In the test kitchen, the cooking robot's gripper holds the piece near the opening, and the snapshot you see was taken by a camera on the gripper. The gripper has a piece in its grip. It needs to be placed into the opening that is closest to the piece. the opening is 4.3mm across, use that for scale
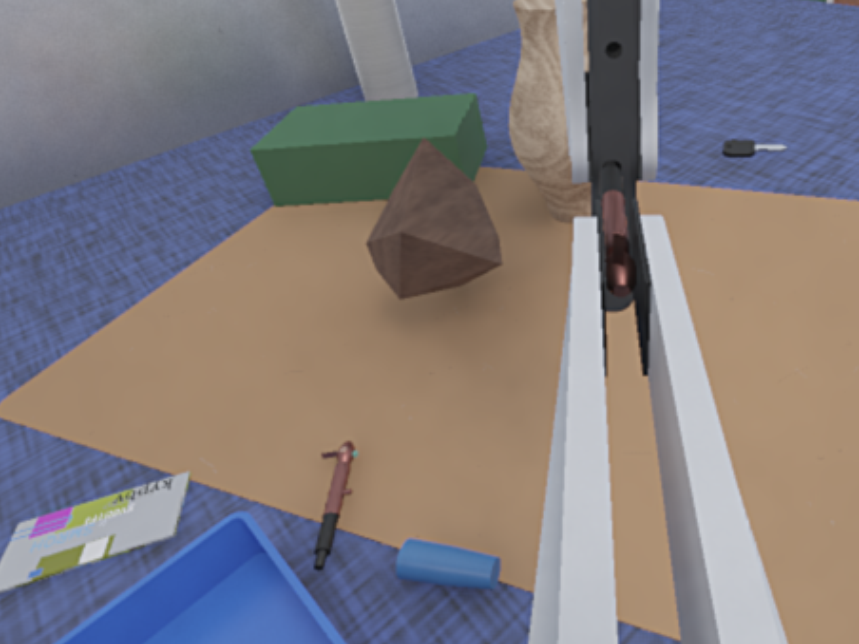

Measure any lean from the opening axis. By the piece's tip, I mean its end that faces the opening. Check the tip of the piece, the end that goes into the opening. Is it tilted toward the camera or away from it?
Away from it
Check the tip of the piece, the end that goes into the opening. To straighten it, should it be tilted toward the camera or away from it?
Toward the camera
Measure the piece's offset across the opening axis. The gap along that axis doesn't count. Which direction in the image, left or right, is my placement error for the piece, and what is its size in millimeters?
Left, 1 mm
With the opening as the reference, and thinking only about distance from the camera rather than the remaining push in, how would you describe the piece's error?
Closer to the camera than the target
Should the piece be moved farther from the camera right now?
Yes
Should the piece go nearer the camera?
No
